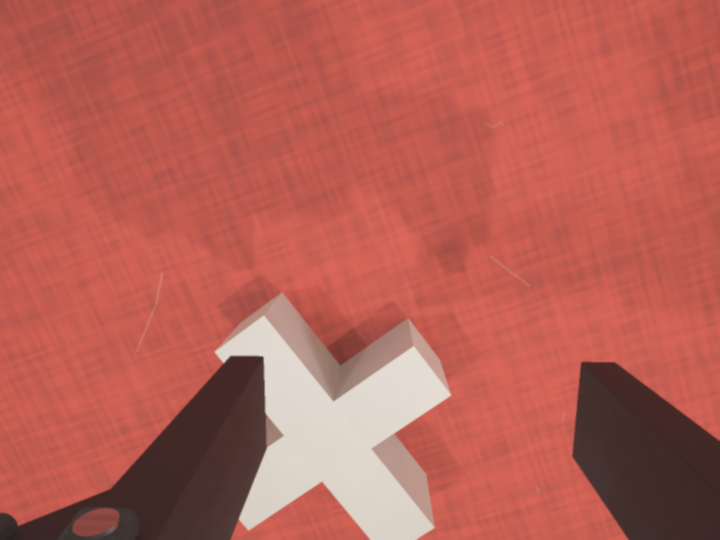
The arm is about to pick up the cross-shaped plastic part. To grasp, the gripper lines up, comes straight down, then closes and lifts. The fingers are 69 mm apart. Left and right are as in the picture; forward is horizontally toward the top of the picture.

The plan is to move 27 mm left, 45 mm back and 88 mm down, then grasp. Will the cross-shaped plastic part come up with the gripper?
Yes

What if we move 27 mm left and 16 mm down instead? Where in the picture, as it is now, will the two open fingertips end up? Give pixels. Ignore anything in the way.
(173, 375) and (444, 380)

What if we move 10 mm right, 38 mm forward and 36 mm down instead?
(324, 218) and (575, 220)

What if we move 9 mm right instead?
(306, 404) and (618, 411)

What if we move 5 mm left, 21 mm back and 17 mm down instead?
(261, 451) and (524, 457)
